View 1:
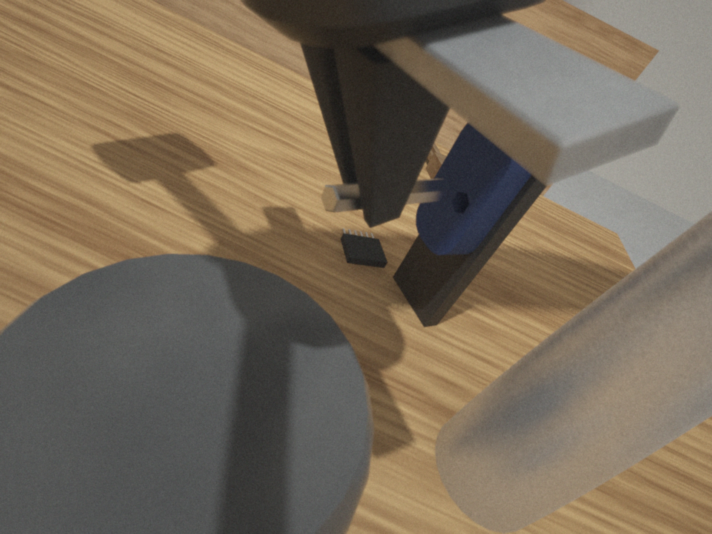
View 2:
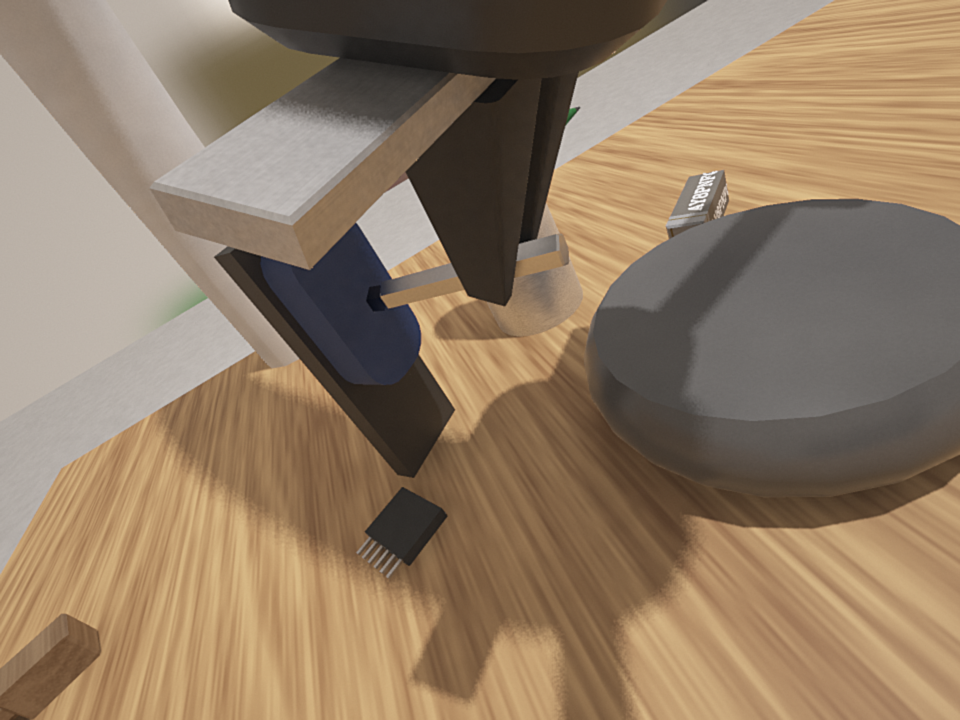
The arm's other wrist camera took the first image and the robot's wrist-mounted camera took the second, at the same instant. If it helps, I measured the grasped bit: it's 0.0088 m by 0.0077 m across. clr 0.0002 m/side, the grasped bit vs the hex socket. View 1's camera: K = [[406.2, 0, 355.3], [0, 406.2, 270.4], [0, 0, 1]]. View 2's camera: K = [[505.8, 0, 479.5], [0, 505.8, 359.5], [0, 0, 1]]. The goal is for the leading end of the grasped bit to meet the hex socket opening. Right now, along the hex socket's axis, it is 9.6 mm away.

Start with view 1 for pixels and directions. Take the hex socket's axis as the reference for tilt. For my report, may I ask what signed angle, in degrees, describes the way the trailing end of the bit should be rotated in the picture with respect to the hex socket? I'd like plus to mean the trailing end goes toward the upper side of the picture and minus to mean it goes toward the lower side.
+6°
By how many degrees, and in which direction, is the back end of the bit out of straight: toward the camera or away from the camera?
9°, toward the camera
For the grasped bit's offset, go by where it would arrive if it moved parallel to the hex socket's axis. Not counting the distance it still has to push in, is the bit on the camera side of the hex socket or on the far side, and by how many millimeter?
On the far side, 1.0 mm.
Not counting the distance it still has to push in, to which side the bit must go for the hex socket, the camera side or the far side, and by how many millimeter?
To the camera side, 1.0 mm.
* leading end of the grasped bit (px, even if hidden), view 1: [442, 189]
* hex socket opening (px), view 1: [460, 202]
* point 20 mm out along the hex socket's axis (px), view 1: [421, 200]
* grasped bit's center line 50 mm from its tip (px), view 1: [337, 198]
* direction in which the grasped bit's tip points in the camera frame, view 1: [0.75, -0.18, 0.64]
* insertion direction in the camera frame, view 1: [0.84, -0.04, 0.54]
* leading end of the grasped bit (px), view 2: [387, 294]
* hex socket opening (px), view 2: [377, 298]
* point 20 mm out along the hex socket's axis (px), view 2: [425, 293]
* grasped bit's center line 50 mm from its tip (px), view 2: [550, 252]
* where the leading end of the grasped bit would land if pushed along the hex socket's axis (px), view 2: [365, 297]
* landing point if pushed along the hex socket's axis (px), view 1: [460, 190]
